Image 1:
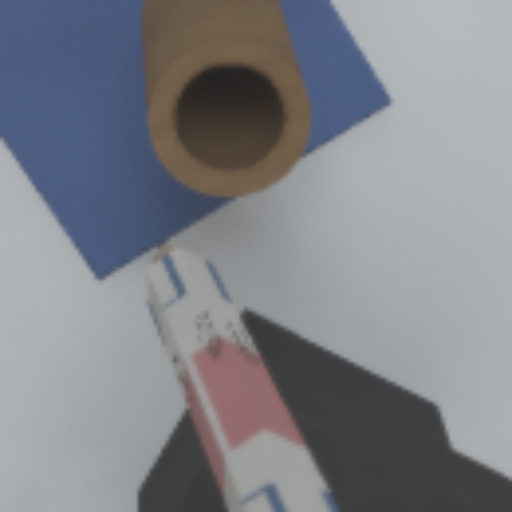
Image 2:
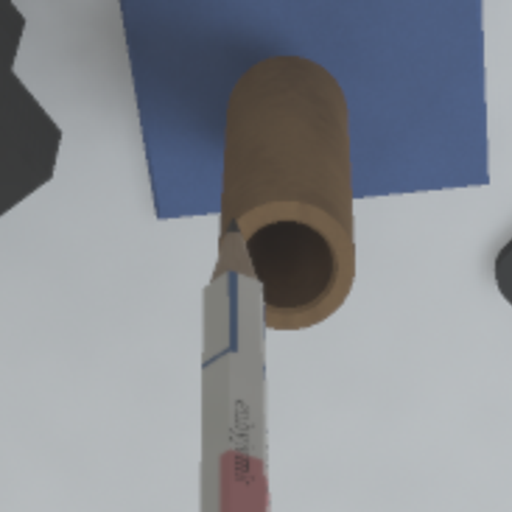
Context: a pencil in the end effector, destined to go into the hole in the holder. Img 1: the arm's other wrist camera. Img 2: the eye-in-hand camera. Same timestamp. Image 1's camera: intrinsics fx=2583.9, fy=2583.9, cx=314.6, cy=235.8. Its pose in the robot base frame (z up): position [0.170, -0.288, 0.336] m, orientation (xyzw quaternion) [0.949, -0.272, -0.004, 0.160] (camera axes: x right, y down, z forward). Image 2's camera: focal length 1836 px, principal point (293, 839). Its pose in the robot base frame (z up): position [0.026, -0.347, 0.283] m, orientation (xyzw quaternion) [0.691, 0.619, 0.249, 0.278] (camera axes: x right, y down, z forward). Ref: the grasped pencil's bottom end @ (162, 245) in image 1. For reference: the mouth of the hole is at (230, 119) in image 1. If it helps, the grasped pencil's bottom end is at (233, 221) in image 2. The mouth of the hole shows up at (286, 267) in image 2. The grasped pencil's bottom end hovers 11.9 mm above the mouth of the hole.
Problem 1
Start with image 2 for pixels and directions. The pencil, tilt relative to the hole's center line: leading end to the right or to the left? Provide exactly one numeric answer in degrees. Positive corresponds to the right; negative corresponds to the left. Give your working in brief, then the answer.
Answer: Leading end at (233, 221)
50 mm back along its center line: (235, 476)
If it were straight, that would be at (222, 434)
The difference has a component of 13.4 px to the right
At about 9.38 px/mm, that's 13.4 / 9.38 = 1.4 mm
Its rear end leans asin(1.4 / 50) = 2° that way, so its leading end points to the left
=> -2
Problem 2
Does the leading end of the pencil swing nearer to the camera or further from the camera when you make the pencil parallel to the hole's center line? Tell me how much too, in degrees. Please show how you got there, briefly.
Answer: If it were straight, the pencil would be seen about 25° from end-on
It's seen about 31° from end-on
Its rear end leans 31 - 25 = 6° further from the camera, so its leading end points nearer to the camera
=> further, 6°
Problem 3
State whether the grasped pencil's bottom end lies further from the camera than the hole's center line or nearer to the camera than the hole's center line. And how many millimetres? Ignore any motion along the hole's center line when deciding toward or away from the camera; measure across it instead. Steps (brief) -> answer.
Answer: Image 2: leading end at (233, 221), hole at (286, 267)
Image 1: leading end at (162, 245), hole at (230, 119)
Let g be the gap along the axis, d the offset away from image 2's camera, and s the offset to the right in image 2
s ≈ -7.0 mm
In image 2 it looks -5.4 mm out along the axis: 0.45 g + 0.89 d + 0.03 s = -5.4
In image 1 it looks -9.9 mm across the axis (right is positive): 0.97 d - 0.23 s = -9.9
Solving: g = 11.9 mm, d = -11.9 mm
=> nearer, 11.9 mm
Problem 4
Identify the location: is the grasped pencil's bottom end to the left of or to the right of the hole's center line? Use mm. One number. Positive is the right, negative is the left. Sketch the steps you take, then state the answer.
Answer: Leading end at (233, 221), hole at (286, 267)
Gap along the axis ≈ 11.9 mm
Pushed straight in, it lands at (235, 180)
Its miss has a component of 53.1 px to the left
Scale that way ≈ 7.57 px/mm
Offset = 53.1 / 7.57 = 7.0 mm
=> -7.0
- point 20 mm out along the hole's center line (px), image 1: (239, 168)
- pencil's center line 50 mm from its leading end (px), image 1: (221, 376)
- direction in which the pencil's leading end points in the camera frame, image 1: [-0.17, -0.24, 0.96]
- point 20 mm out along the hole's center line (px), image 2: (286, 341)
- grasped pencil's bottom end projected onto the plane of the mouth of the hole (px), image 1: (159, 213)
